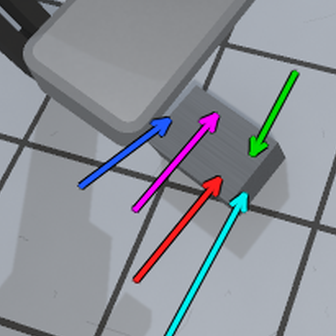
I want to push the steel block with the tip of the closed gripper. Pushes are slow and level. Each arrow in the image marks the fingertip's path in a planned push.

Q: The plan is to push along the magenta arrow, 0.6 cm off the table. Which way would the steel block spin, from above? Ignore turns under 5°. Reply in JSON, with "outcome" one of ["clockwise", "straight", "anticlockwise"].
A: {"outcome": "clockwise"}
